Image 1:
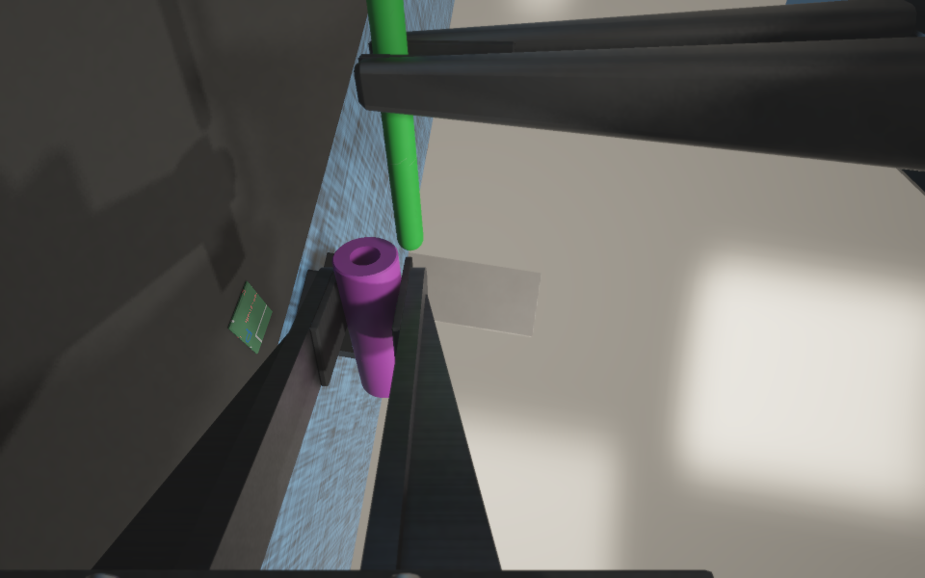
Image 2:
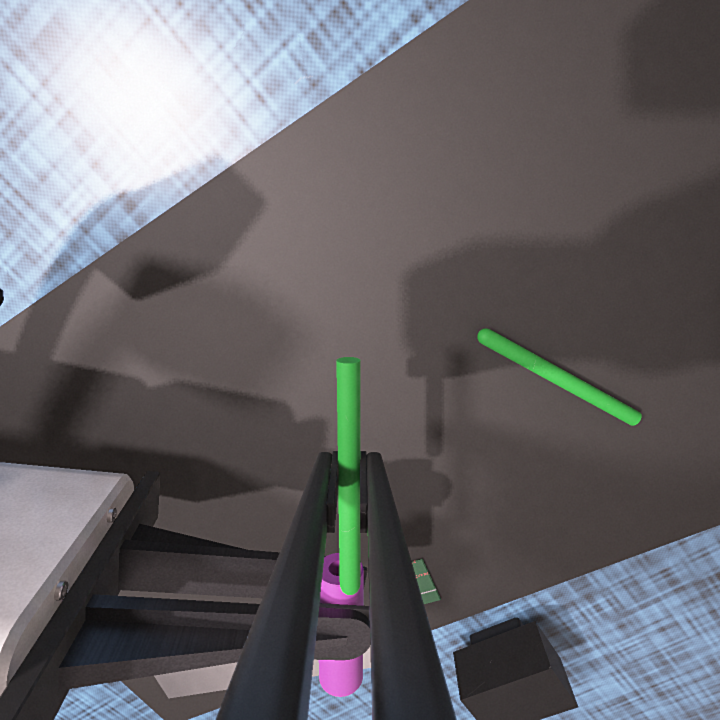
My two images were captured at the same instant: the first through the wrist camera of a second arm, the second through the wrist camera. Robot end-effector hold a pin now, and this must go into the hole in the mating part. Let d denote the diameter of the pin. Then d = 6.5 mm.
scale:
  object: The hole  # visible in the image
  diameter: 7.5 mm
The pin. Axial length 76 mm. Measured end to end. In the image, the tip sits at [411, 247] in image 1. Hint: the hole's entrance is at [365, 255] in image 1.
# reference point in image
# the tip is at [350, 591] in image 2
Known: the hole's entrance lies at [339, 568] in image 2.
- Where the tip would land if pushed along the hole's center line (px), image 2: [350, 592]
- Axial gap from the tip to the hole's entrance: 0.2 mm
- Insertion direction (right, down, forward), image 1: [0.02, 0.74, 0.68]
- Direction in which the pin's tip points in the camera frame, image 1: [0.02, 0.74, 0.68]
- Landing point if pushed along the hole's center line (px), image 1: [411, 248]
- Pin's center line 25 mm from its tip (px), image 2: [349, 523]

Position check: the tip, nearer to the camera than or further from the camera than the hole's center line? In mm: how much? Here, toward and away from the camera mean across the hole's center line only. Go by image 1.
0.5 mm further

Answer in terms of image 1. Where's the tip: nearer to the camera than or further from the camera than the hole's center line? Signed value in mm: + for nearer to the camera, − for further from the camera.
-0.5
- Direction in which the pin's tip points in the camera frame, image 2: [0.00, 0.96, 0.28]
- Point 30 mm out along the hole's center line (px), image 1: [343, 140]
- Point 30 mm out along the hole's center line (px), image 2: [338, 489]
